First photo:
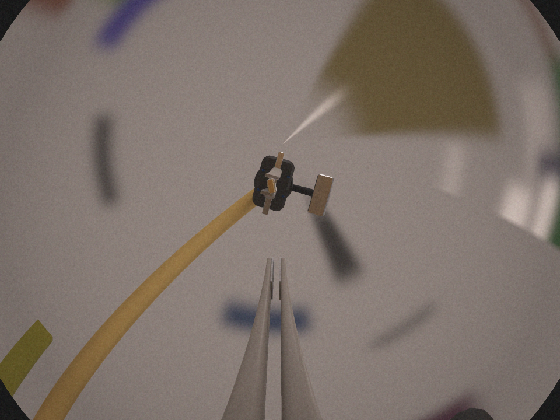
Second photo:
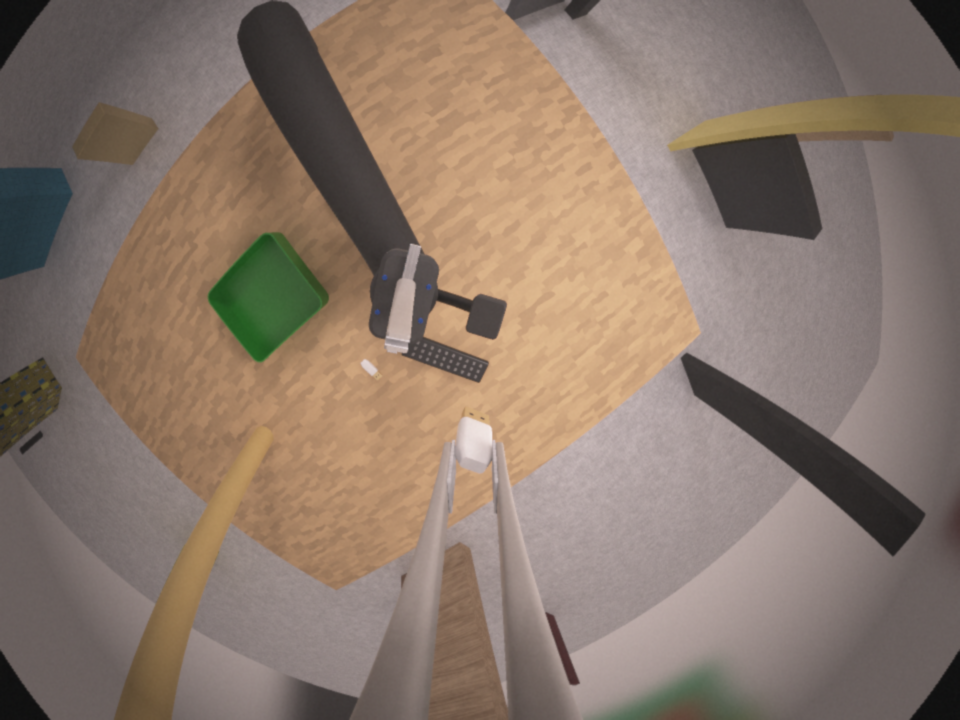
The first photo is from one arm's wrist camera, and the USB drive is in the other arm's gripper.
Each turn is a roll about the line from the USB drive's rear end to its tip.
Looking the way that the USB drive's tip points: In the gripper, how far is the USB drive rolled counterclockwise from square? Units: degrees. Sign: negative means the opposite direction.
-24
